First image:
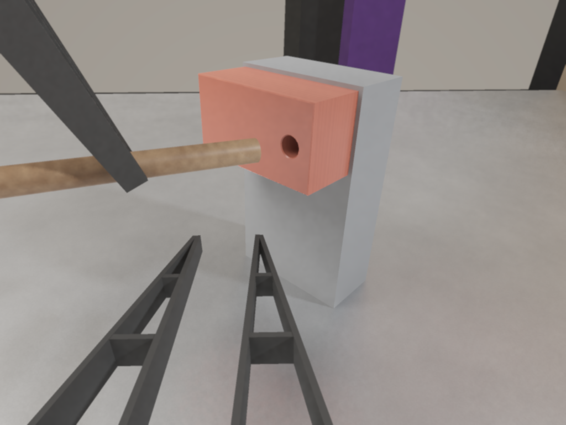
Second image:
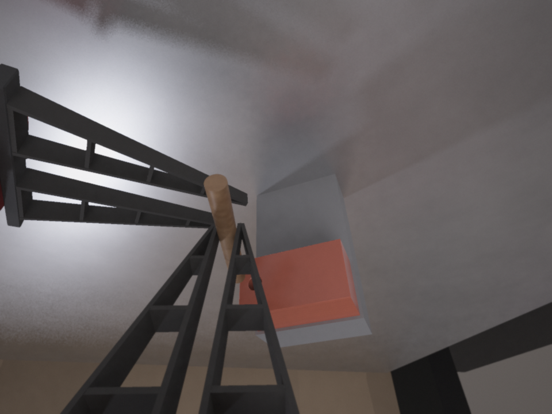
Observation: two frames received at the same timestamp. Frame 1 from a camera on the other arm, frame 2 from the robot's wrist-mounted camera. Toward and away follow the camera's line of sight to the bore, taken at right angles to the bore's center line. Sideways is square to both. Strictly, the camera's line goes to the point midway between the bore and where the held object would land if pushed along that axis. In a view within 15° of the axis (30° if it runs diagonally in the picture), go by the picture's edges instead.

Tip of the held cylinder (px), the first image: (255, 150)
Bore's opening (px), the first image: (289, 146)
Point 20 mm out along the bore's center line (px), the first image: (252, 160)
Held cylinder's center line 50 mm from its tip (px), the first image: (96, 170)
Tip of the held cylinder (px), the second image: (237, 276)
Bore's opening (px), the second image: (254, 283)
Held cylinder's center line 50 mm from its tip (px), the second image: (225, 224)
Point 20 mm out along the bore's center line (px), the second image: (239, 268)
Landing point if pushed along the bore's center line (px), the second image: (252, 290)
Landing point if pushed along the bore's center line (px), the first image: (292, 137)
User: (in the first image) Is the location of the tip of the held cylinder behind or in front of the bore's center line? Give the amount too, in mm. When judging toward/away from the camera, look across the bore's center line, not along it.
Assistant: In front, 3.2 mm
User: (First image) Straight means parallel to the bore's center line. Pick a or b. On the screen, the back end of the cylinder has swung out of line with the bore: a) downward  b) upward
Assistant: b
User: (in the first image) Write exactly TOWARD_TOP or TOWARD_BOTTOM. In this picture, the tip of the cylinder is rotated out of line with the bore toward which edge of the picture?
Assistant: TOWARD_BOTTOM
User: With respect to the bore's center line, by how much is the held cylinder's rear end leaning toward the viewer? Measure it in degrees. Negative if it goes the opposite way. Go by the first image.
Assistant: -17
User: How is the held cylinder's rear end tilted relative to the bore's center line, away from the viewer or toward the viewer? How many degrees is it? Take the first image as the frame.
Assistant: Away, 17 degrees
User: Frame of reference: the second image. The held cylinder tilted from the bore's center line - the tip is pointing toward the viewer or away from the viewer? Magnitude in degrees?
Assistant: Away, 15 degrees
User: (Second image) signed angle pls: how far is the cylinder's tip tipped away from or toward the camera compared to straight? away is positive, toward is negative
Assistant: +15°
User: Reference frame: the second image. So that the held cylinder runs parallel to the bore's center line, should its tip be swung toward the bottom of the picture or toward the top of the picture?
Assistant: Up
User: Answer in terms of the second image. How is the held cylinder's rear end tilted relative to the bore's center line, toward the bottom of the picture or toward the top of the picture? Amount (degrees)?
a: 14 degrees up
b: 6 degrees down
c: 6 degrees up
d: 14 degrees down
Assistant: a
